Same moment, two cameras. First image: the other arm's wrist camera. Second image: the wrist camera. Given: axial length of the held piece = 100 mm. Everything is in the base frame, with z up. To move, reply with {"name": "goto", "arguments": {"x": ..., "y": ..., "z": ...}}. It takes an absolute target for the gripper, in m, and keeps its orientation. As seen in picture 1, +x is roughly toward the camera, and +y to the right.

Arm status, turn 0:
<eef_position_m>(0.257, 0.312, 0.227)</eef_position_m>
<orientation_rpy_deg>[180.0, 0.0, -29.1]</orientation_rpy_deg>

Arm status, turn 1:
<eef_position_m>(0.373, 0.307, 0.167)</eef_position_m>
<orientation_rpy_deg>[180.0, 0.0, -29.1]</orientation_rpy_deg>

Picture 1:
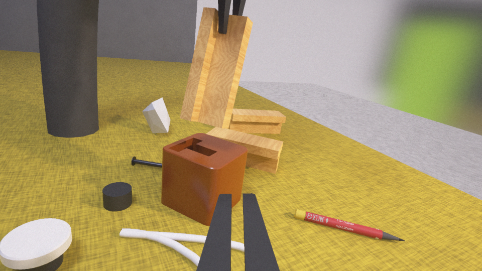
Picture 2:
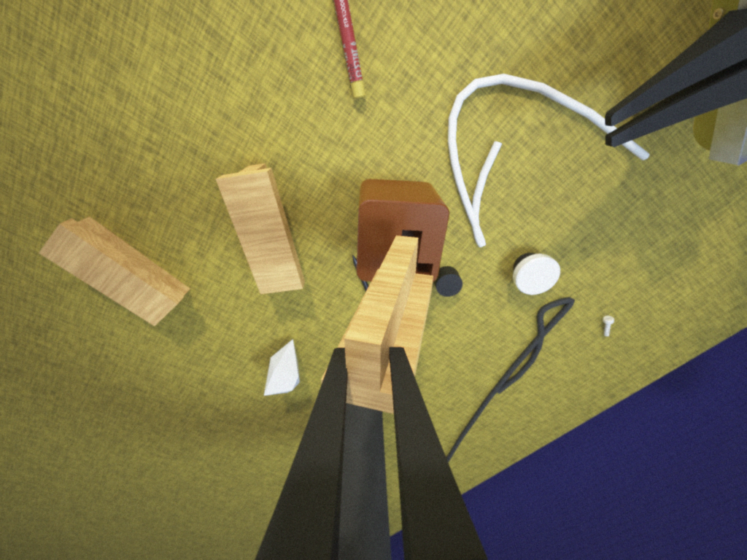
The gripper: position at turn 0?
(0.257, 0.312, 0.227)
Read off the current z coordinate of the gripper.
0.167
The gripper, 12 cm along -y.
{"name": "goto", "arguments": {"x": 0.373, "y": 0.187, "z": 0.167}}
